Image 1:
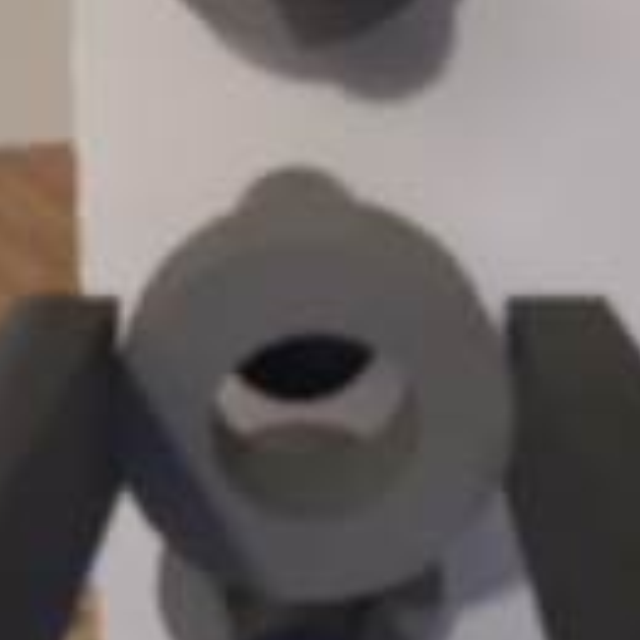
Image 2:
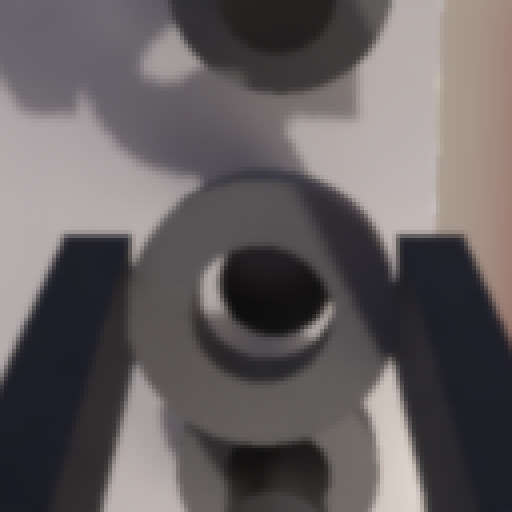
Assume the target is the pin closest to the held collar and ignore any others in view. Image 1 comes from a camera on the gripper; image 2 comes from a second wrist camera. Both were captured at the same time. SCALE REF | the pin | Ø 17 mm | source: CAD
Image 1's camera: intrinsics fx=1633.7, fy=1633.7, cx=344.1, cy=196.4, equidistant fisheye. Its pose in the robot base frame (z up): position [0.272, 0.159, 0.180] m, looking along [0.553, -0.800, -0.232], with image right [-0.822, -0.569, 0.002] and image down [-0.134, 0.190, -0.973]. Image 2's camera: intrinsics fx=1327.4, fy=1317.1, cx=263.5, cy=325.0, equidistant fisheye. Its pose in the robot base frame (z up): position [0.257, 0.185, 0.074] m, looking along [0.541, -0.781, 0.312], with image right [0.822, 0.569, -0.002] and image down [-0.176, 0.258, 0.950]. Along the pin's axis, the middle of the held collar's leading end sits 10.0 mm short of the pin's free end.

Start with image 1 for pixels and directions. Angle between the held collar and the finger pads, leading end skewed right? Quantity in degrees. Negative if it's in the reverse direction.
-4

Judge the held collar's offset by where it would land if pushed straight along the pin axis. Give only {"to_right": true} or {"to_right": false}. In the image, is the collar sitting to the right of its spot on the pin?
{"to_right": true}

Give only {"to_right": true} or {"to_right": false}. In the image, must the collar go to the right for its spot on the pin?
{"to_right": false}

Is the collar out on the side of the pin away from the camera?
Yes

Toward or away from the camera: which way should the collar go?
Toward the camera

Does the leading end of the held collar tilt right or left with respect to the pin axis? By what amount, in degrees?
left, 2°

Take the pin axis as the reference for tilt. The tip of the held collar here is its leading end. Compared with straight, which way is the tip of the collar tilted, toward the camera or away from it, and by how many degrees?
Toward the camera, 4°

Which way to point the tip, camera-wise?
Away from the camera.
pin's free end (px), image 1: (298, 326)
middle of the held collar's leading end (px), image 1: (308, 371)
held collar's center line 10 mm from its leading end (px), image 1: (313, 416)
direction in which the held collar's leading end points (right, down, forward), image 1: [-0.06, -0.30, 0.95]
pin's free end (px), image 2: (275, 283)
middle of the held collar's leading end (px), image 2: (267, 294)
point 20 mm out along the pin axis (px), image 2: (272, 325)
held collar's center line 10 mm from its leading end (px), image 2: (262, 310)
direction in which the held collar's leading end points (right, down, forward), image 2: [0.06, -0.24, 0.97]
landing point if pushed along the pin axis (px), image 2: (269, 274)
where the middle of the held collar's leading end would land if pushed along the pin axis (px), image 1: (307, 338)

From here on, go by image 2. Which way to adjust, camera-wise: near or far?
Far.

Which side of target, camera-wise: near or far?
Near.
